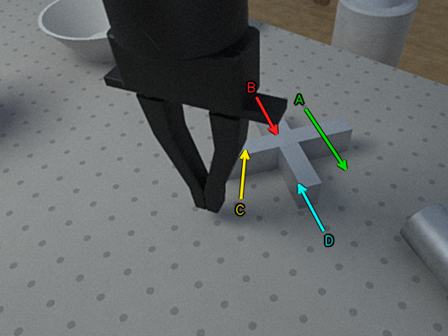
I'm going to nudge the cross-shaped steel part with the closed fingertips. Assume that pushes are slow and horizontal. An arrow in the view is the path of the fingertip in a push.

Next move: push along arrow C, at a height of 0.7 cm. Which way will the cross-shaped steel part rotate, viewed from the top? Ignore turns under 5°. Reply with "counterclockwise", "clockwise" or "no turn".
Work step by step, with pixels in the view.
The push goes from (241, 198) to (245, 151).
In the view, it goes mostly up.
The center of mass is at (284, 149). Projected to the push's height, it's at (283, 153).
The push's line passes left of the center of mass.
Pushing up, left of the center of mass, turns it clockwise.
Answer: clockwise
